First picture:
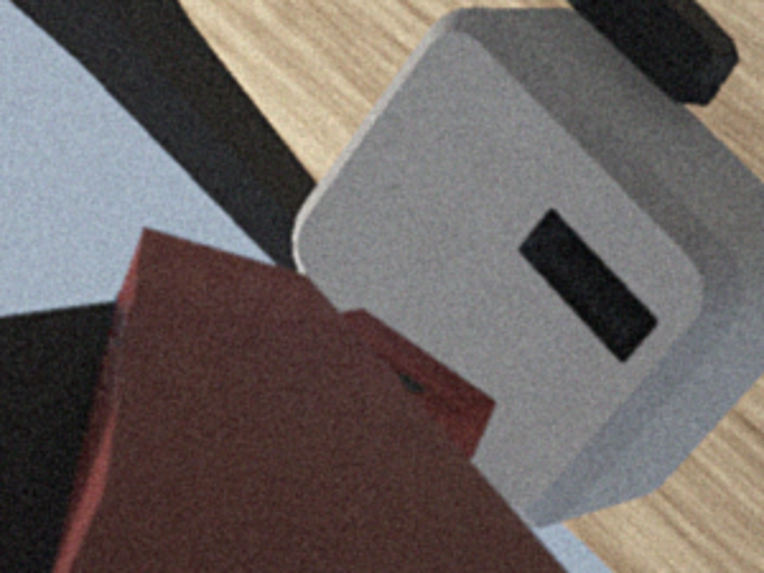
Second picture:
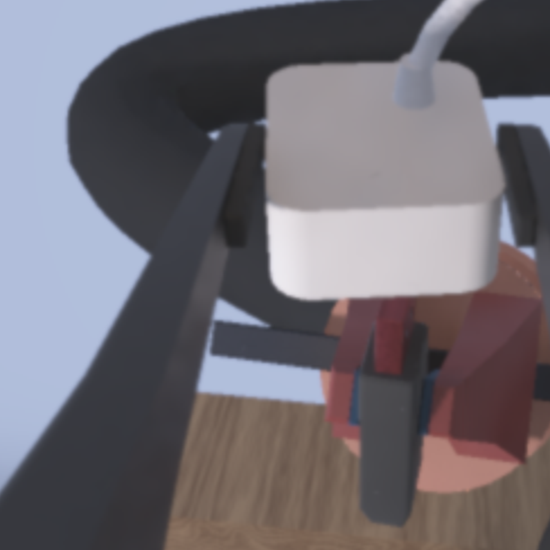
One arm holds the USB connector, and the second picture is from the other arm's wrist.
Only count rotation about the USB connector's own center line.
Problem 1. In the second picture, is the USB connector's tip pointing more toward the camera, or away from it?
Toward
